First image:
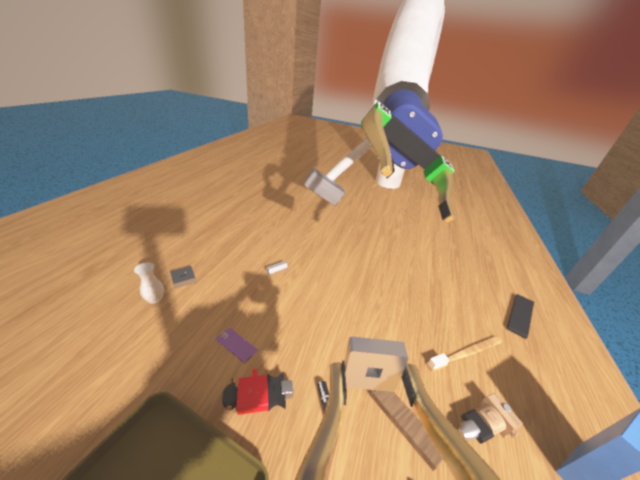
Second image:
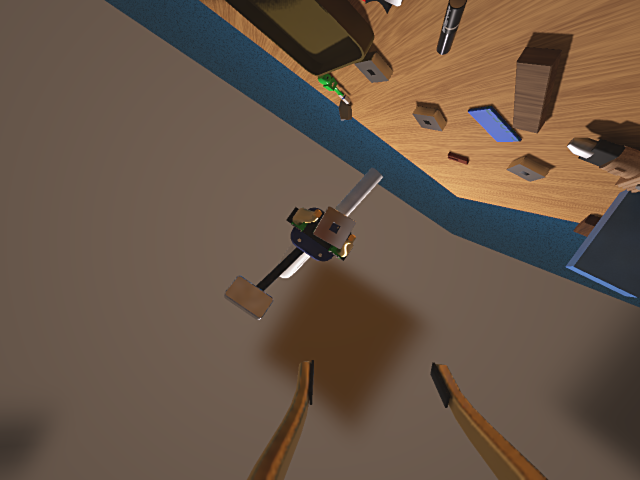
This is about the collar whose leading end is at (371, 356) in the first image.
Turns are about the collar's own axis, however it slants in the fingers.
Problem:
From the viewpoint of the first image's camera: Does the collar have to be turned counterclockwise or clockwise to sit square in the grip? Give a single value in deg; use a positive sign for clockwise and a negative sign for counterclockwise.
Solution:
-6
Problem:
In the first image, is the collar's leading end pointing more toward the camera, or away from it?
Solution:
Away
